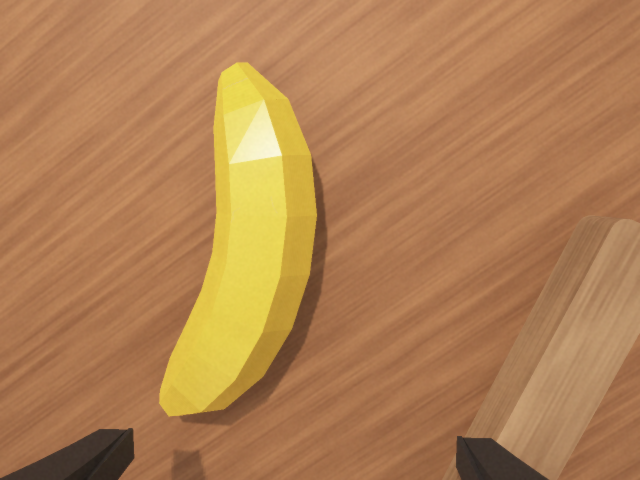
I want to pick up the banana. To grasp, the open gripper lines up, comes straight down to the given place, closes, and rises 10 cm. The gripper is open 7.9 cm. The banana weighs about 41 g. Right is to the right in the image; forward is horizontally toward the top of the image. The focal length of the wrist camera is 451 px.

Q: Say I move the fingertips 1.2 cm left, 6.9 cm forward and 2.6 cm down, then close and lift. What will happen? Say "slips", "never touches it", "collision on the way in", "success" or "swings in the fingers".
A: success

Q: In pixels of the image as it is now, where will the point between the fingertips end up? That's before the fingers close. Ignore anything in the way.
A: [259, 167]

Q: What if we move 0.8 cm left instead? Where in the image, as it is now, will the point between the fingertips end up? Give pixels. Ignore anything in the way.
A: [262, 446]
